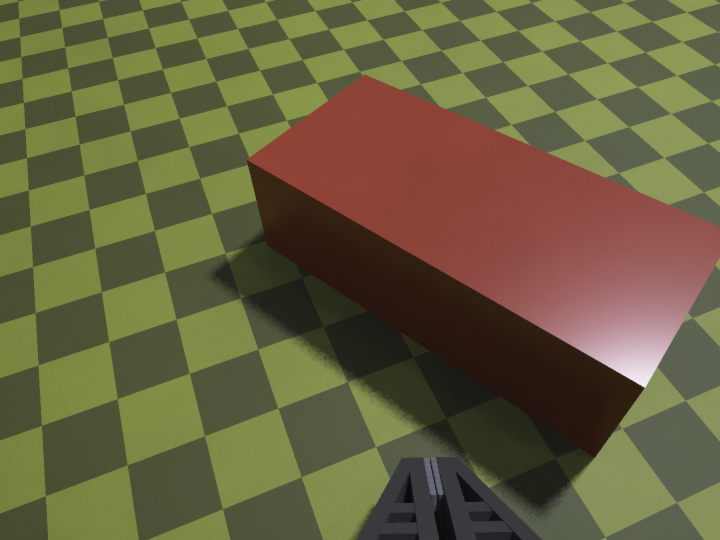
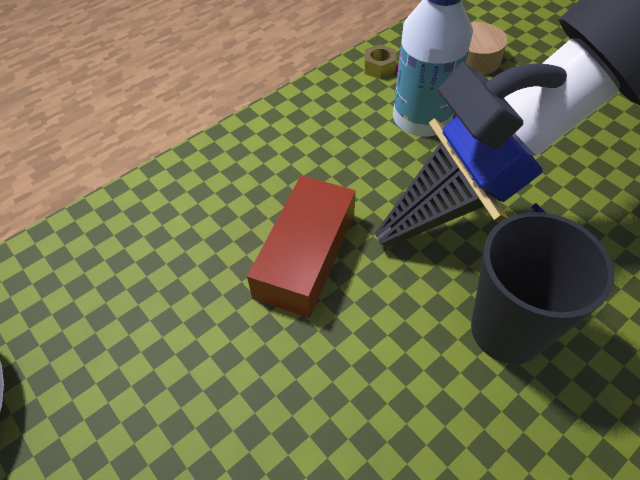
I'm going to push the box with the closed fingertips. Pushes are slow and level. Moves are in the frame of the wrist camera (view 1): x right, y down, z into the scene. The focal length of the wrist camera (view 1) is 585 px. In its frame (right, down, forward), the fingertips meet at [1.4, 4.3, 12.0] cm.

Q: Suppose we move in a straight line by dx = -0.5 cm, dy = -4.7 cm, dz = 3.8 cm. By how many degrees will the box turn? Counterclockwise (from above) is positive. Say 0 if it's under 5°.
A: -18
